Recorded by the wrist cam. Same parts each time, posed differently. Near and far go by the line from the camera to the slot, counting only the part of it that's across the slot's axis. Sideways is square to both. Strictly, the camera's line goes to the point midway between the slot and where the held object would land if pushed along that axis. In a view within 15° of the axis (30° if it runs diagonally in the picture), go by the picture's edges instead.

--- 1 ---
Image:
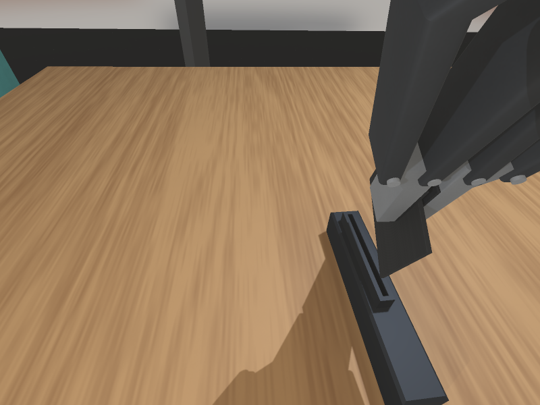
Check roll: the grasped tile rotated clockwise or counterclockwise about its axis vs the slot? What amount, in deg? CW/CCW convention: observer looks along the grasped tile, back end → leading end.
9° clockwise
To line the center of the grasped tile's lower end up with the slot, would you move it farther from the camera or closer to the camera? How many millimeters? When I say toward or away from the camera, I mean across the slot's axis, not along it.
4 mm closer
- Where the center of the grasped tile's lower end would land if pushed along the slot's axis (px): [367, 245]
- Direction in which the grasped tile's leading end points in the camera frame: [0.00, 0.43, 0.90]

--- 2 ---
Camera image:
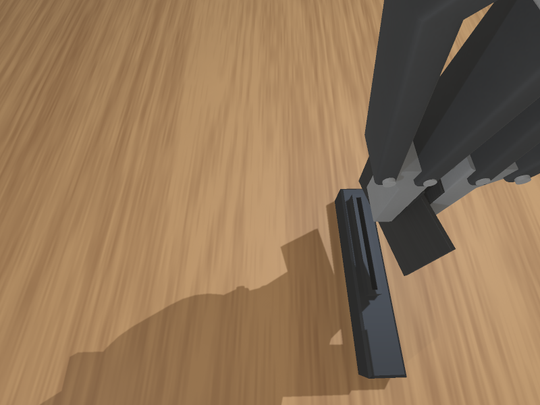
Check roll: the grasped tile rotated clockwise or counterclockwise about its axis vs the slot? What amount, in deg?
14° counterclockwise
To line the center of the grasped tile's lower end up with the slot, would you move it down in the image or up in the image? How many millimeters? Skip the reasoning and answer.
2 mm down
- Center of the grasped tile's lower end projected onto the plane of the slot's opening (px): [368, 237]
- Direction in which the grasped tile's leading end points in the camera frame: [0.07, 0.43, 0.90]

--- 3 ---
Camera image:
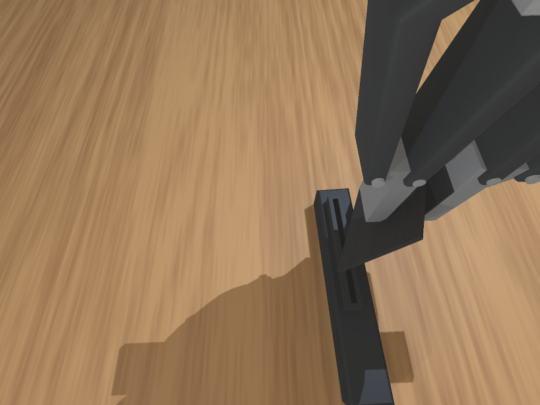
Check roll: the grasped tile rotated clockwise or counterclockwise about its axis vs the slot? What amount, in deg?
28° clockwise
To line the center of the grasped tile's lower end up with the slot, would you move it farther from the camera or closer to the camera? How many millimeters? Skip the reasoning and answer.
11 mm closer
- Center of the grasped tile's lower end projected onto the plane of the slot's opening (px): [347, 230]
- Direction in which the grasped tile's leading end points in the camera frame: [-0.41, 0.44, 0.80]

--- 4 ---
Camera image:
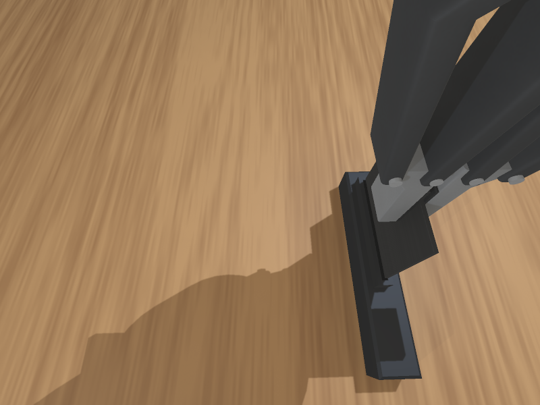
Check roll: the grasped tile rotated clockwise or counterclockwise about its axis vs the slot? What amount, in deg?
0°
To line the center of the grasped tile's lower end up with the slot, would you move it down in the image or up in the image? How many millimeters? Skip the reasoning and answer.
0 mm
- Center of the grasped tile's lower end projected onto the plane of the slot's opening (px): [374, 226]
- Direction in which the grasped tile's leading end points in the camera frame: [0.00, 0.43, 0.90]

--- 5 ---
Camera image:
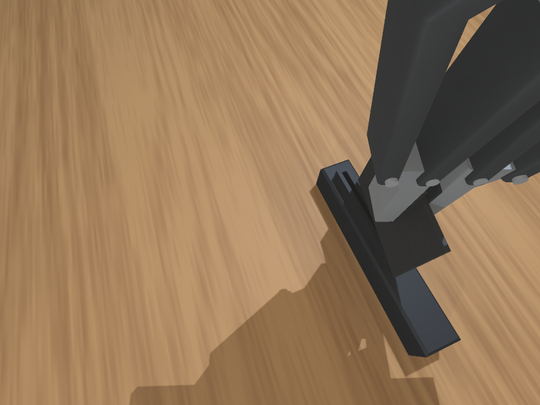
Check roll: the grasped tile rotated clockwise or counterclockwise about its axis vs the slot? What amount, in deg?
11° clockwise
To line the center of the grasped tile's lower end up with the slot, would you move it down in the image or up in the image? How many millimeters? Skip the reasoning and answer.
8 mm up
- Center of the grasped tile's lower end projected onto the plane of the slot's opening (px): [375, 225]
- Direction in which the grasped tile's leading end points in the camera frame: [0.00, 0.43, 0.90]

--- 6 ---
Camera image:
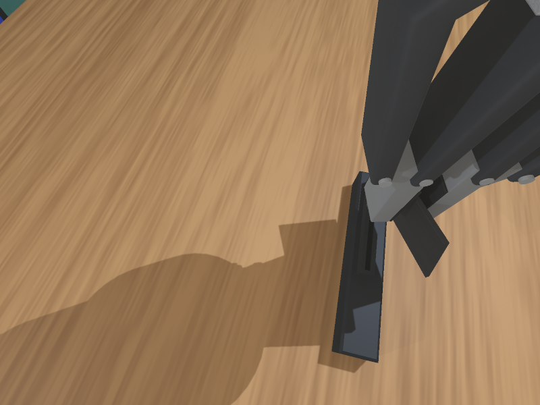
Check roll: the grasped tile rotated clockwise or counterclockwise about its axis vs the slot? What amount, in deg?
28° counterclockwise
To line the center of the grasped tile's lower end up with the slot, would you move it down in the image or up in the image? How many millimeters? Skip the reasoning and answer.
10 mm up
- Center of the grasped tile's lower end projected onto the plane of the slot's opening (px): [387, 235]
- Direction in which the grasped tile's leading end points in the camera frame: [0.31, 0.46, 0.83]

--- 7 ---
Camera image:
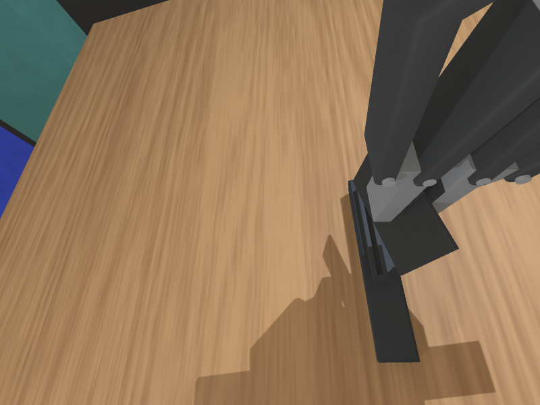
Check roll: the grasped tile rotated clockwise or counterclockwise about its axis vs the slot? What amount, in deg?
16° counterclockwise
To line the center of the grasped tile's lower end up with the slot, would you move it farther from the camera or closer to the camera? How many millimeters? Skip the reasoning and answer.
7 mm farther
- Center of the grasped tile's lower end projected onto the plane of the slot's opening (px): [373, 237]
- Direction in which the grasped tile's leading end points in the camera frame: [0.00, 0.43, 0.90]

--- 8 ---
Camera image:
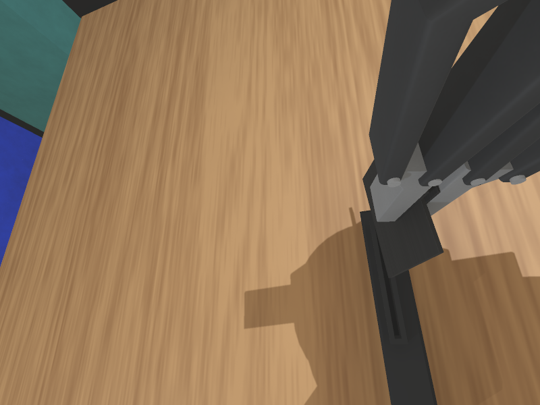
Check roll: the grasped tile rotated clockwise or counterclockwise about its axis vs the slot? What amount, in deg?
4° counterclockwise
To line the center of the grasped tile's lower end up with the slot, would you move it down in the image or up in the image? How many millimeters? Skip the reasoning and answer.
32 mm down
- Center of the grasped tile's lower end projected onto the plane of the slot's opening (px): [376, 226]
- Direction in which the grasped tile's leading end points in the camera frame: [0.00, 0.43, 0.90]
